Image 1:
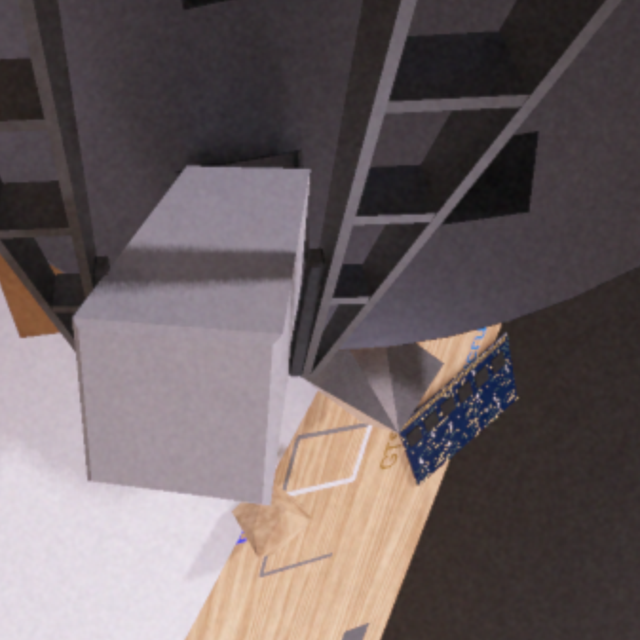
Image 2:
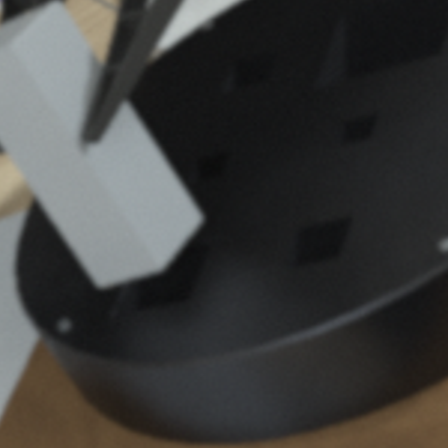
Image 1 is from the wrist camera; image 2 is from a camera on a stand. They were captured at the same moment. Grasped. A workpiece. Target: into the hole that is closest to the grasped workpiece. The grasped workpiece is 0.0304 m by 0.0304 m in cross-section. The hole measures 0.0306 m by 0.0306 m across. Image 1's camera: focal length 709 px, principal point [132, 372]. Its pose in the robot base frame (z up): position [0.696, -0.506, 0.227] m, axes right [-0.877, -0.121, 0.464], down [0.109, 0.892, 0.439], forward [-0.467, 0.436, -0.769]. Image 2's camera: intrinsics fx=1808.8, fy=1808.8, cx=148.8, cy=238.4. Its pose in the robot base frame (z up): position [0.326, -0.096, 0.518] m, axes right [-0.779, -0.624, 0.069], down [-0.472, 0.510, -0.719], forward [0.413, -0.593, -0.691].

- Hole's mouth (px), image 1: [245, 218]
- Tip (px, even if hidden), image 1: [245, 225]
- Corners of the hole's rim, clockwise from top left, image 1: [179, 174], [298, 153], [306, 259], [198, 275]
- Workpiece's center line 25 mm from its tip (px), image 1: [232, 260]
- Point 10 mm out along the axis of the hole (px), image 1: [246, 235]
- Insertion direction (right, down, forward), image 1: [0.10, -0.61, 0.79]
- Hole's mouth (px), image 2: [162, 276]
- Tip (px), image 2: [152, 255]
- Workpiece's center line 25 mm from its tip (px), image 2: [113, 197]
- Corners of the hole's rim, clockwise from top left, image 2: [138, 256], [211, 239], [187, 298], [112, 314]
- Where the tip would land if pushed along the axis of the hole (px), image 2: [164, 273]
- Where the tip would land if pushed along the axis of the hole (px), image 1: [244, 211]
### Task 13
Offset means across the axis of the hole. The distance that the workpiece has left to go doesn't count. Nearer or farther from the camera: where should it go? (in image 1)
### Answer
farther
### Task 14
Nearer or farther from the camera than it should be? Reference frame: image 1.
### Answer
nearer
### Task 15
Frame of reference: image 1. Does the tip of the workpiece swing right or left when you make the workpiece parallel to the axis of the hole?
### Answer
Left
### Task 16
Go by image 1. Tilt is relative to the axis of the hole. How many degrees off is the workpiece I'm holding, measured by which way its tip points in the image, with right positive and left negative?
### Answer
8°
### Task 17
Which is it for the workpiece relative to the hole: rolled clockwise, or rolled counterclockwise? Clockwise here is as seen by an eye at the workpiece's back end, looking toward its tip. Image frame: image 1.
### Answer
Clockwise
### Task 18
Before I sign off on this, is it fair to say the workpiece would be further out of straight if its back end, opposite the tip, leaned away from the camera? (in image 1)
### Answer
No
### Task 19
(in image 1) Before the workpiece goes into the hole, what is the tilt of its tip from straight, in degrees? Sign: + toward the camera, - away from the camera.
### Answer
-8°
